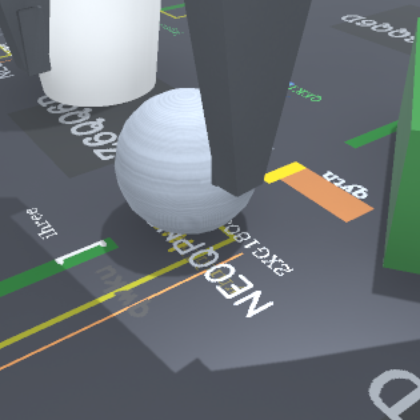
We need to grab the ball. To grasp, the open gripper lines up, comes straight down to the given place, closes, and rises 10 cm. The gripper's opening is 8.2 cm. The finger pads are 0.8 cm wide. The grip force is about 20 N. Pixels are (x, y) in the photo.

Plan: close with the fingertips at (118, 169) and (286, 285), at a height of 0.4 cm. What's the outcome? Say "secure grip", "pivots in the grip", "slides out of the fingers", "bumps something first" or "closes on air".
secure grip
